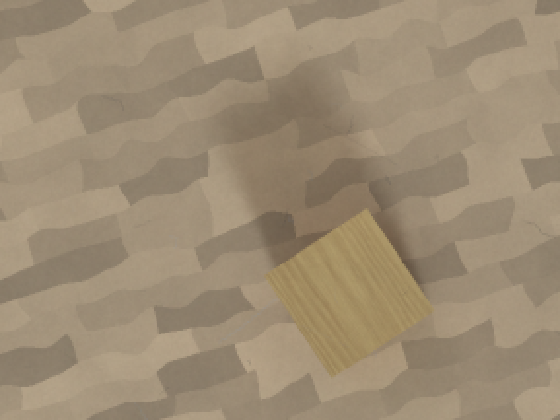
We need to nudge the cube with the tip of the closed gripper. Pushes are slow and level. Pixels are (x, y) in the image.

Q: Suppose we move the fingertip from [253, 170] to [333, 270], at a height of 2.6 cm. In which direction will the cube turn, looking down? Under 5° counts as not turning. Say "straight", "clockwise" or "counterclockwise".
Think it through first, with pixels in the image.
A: In the image, it goes mostly down.
The center of mass is at [352, 292].
The push's line passes through the center of mass.
Pushing down, through the center of mass, slides it with almost no turn.
Answer: straight
